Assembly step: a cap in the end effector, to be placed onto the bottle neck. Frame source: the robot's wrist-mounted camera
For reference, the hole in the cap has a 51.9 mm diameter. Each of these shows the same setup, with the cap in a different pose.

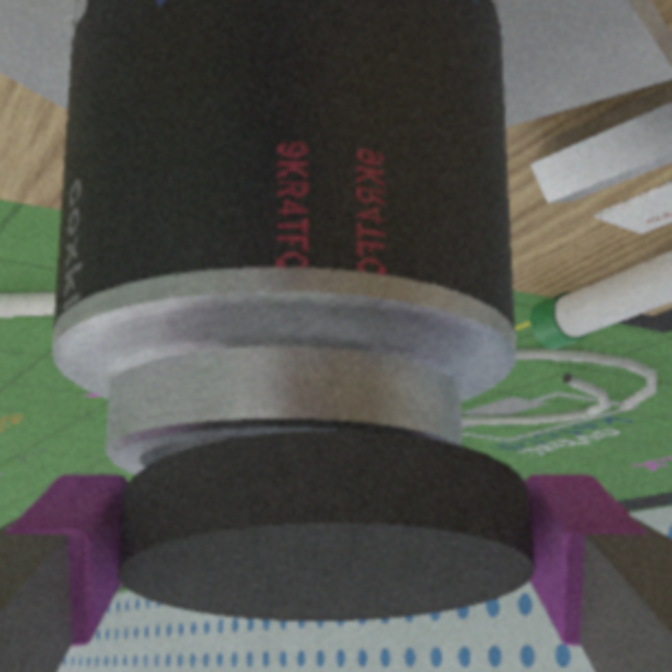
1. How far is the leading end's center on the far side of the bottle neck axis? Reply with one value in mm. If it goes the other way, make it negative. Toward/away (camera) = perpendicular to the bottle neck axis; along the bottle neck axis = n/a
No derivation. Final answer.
-7.1

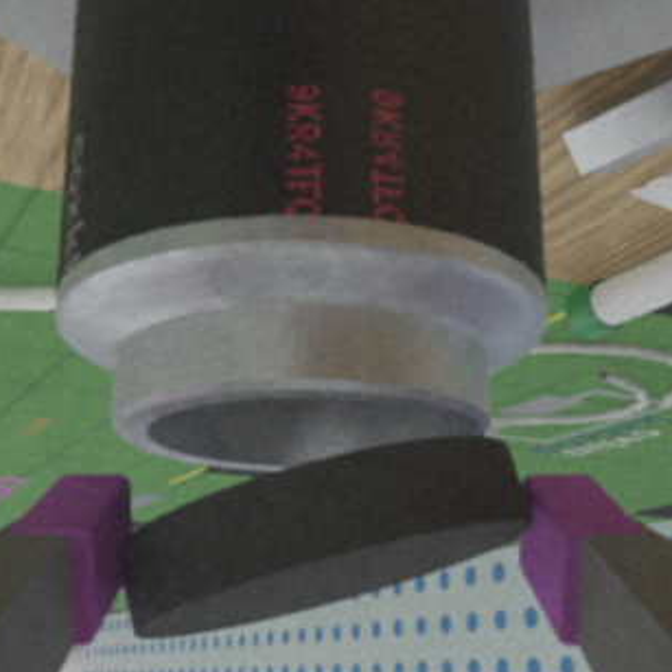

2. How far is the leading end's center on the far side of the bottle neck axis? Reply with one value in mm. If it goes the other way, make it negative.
+2.9

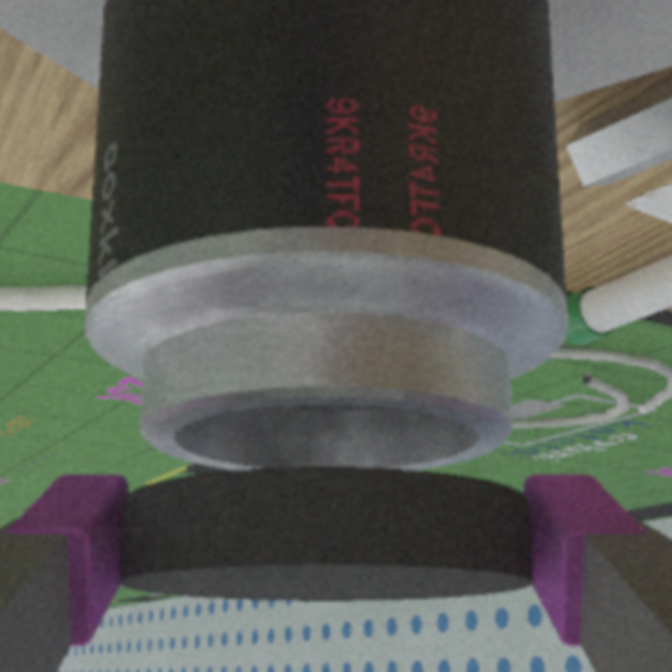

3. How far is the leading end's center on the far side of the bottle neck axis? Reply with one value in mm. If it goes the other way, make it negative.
0.0

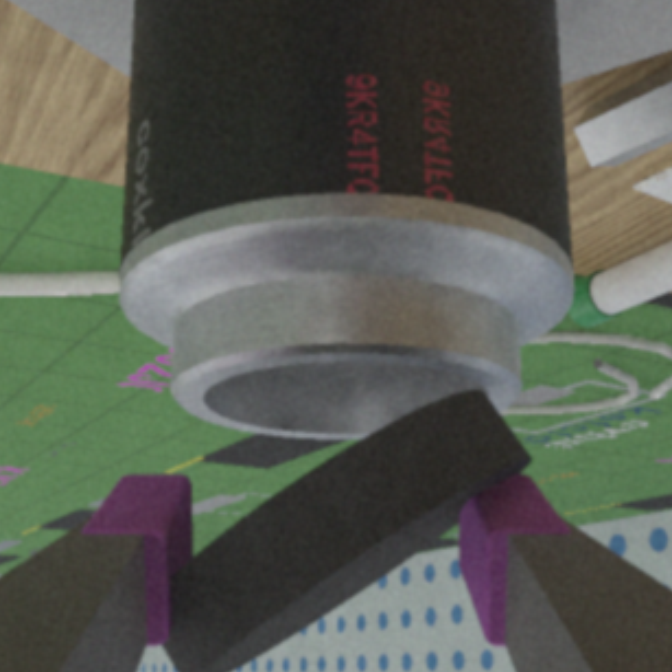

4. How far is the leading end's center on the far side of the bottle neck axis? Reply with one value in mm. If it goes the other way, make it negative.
-7.3

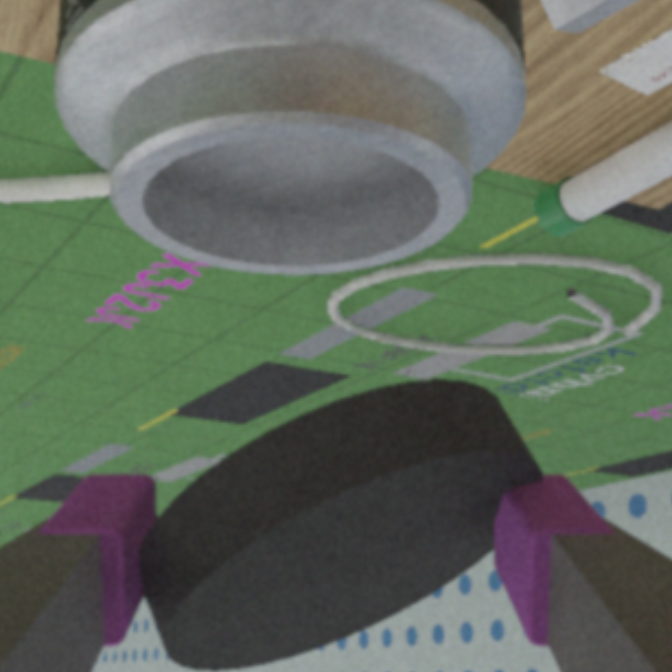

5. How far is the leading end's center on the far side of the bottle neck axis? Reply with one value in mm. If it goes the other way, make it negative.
+5.8

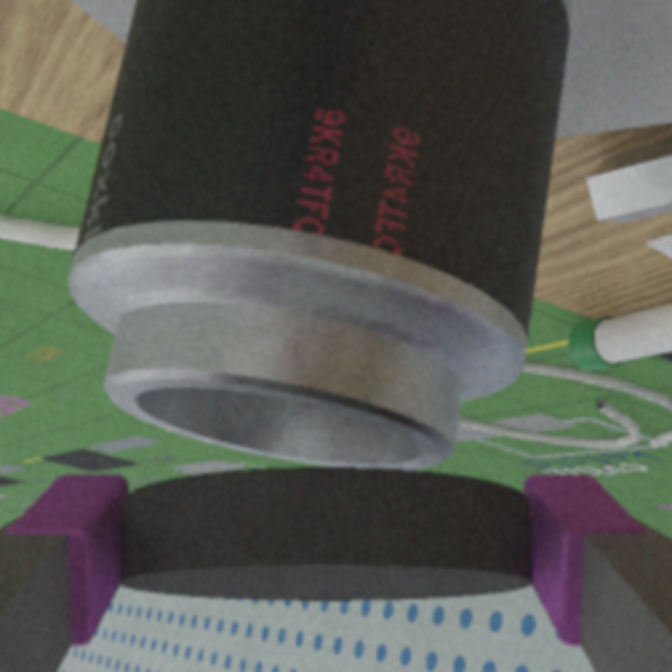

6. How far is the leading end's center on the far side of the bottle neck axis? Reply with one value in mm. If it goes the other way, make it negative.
-6.9

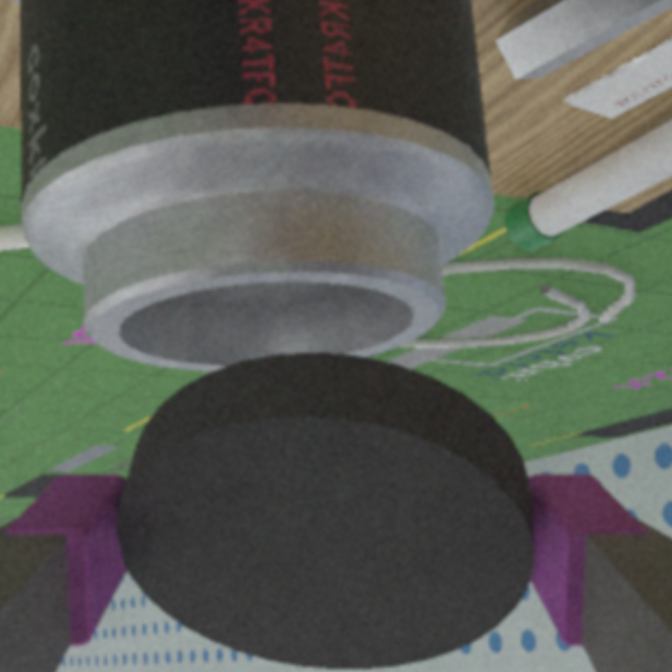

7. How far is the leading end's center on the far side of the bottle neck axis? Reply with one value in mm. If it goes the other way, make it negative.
+0.1
